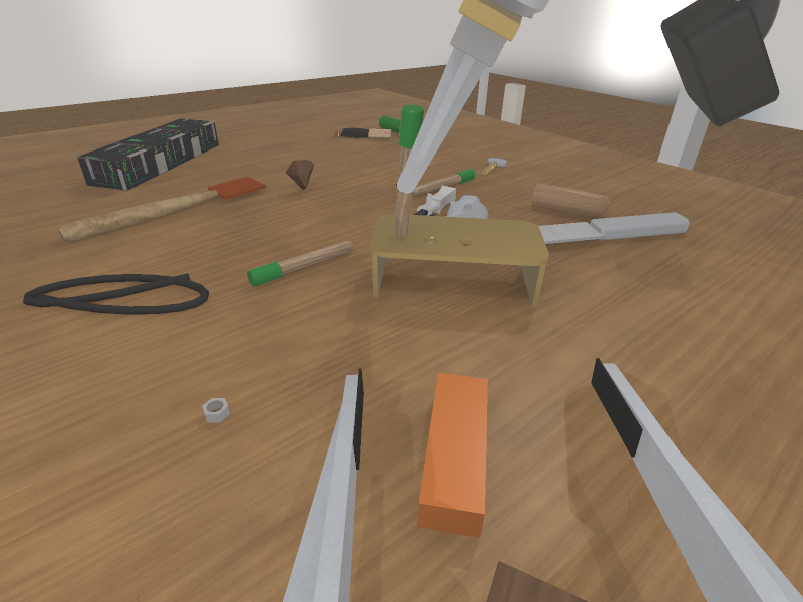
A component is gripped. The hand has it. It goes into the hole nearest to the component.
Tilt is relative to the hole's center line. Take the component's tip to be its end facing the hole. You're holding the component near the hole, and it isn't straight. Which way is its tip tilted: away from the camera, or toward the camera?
away
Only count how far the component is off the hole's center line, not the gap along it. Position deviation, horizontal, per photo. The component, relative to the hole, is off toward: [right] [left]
Right
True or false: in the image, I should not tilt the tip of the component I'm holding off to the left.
True
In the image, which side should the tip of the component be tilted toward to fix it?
Right
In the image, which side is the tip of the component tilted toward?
Left
